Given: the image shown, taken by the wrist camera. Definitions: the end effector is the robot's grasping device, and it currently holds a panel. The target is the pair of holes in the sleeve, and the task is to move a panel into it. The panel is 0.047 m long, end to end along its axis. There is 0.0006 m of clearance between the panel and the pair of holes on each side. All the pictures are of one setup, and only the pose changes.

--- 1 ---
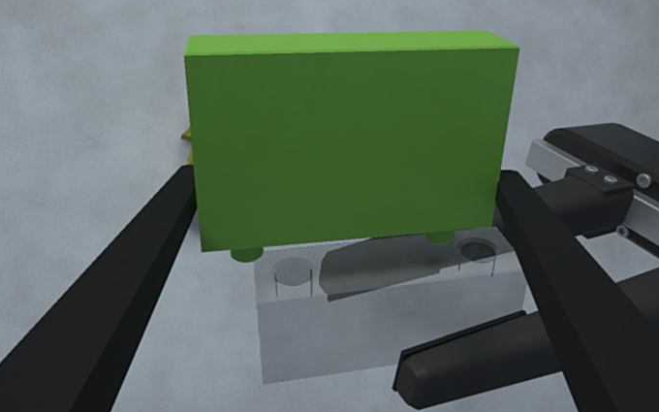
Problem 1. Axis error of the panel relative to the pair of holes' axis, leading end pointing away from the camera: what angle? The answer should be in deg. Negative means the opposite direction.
-2

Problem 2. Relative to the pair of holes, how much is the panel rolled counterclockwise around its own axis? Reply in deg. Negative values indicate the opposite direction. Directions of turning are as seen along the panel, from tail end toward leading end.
0

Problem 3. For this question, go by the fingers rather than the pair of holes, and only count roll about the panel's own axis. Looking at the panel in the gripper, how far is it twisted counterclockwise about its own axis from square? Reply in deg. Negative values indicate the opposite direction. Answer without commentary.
12

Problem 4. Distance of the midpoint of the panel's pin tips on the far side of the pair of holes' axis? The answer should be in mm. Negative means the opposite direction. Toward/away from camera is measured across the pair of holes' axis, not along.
-1.5

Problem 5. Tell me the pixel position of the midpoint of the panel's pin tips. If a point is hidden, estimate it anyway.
(345, 245)

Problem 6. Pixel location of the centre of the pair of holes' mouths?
(389, 259)

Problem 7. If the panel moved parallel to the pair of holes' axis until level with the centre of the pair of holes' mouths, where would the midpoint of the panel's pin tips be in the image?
(345, 261)

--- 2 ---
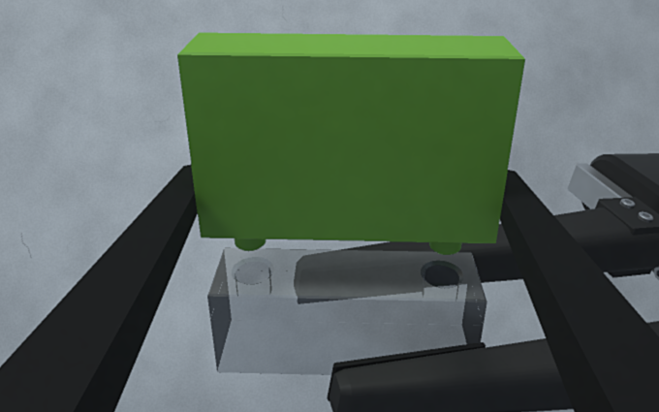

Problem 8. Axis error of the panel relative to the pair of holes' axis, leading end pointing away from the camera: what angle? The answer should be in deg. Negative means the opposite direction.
0

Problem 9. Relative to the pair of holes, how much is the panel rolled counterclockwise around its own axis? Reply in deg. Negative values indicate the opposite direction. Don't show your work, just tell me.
0

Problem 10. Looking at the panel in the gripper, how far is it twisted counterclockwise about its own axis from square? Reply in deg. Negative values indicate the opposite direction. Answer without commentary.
0

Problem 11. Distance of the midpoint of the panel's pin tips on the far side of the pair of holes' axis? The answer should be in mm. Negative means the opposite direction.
0.0

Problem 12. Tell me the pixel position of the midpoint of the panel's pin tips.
(347, 245)

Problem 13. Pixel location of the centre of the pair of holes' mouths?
(346, 271)

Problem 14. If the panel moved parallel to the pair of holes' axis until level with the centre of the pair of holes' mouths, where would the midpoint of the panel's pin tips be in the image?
(346, 271)

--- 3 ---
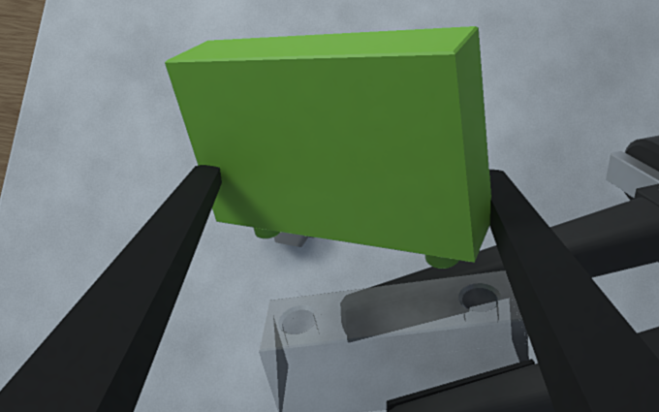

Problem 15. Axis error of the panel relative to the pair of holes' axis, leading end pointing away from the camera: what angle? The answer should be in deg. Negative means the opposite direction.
0

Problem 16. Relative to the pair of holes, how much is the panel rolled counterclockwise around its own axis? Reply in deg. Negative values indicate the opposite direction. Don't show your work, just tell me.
-26

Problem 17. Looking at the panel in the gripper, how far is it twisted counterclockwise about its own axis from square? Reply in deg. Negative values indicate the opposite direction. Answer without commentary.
-26

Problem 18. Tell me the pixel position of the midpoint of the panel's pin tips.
(348, 244)

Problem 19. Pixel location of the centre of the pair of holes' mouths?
(387, 308)

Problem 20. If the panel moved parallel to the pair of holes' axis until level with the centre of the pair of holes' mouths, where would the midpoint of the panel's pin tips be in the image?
(363, 312)

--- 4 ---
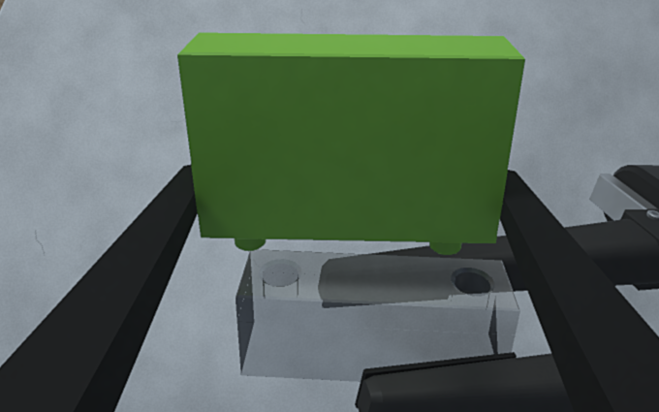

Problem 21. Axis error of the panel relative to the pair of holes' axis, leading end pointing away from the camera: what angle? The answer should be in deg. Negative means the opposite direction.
1

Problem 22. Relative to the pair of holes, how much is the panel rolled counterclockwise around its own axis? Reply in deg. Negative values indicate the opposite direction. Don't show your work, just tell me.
1

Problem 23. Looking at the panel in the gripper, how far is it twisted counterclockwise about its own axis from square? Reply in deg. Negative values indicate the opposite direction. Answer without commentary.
0

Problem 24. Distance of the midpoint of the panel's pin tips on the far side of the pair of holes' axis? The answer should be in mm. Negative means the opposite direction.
1.5

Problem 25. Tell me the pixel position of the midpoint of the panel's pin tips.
(347, 245)

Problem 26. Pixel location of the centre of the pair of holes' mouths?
(376, 276)

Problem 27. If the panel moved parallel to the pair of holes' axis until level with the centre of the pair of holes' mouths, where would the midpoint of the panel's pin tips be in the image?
(346, 270)

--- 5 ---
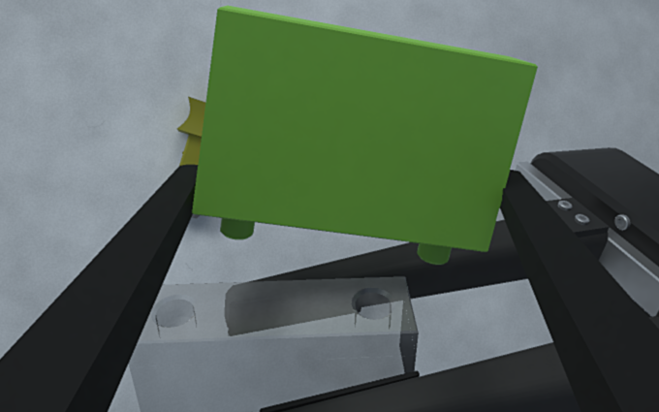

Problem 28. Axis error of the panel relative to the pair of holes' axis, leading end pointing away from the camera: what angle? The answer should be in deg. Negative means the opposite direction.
-13

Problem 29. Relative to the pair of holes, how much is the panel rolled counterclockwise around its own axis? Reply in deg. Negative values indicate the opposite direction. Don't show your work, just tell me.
1

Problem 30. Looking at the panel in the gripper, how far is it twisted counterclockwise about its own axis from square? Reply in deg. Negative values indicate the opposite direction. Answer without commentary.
7

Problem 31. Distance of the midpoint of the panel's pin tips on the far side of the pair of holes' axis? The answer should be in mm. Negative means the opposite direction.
4.6

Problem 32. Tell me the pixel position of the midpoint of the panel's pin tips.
(336, 246)

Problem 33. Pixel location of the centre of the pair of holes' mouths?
(274, 306)

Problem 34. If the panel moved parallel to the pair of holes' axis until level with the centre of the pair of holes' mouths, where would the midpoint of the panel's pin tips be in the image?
(336, 289)

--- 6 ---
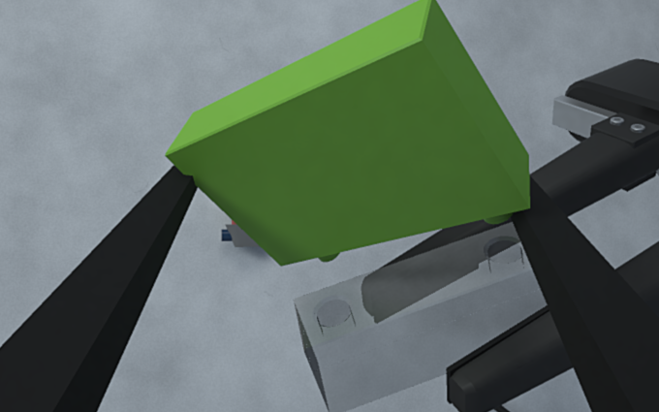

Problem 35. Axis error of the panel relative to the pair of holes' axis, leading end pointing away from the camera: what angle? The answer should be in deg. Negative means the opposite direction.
3

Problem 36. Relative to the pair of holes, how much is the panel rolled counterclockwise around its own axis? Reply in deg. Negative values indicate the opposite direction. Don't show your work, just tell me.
-31

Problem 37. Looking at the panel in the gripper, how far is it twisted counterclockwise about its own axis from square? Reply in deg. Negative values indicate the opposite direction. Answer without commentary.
-15

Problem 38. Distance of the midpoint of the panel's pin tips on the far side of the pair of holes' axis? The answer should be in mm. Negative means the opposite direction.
0.0

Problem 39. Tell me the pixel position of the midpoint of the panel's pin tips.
(408, 233)

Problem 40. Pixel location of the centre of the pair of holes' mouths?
(419, 279)

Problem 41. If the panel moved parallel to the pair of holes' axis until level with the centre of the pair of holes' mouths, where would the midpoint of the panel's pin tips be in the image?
(419, 279)

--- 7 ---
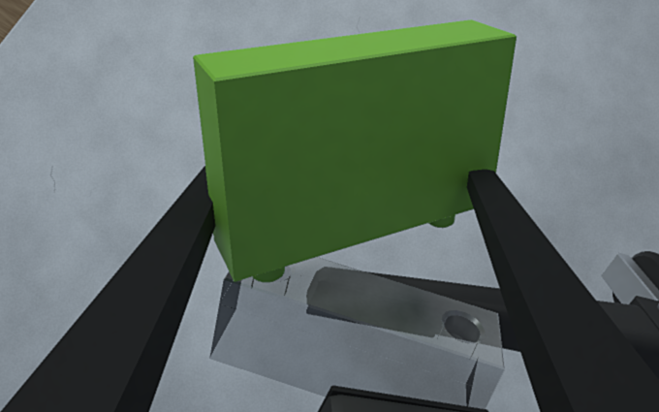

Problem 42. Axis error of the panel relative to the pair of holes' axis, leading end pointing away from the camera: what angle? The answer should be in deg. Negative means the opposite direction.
4

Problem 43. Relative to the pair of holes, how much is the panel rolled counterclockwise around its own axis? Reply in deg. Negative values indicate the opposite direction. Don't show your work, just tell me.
38

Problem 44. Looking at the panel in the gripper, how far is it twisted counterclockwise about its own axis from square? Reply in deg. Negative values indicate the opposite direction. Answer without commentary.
28

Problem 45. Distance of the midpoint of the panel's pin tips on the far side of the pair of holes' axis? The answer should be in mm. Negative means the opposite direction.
5.3

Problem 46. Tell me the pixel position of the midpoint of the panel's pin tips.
(359, 245)

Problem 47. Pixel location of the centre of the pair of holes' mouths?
(367, 296)

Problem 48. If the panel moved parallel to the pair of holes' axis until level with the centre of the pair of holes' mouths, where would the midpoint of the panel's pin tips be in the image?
(351, 274)

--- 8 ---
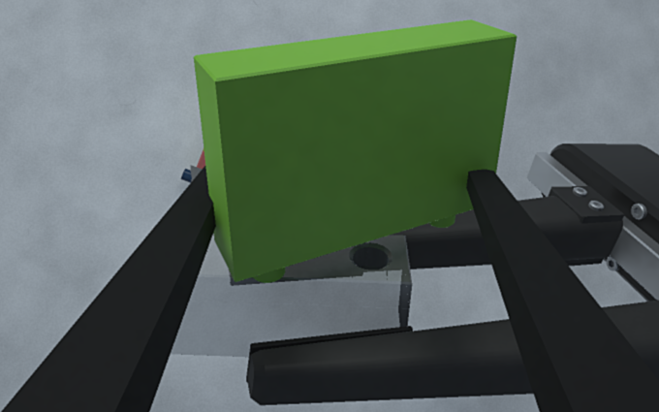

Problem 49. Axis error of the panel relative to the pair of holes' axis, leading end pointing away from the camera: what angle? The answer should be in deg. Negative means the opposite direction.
-1

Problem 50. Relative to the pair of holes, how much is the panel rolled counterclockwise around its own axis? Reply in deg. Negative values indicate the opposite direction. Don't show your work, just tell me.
28

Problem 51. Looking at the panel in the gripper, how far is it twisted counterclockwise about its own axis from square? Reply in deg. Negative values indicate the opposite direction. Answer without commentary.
28

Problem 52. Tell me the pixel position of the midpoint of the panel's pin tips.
(360, 245)

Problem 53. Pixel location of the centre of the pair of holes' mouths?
(274, 252)

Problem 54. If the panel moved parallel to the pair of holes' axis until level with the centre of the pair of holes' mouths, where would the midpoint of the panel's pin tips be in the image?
(359, 253)
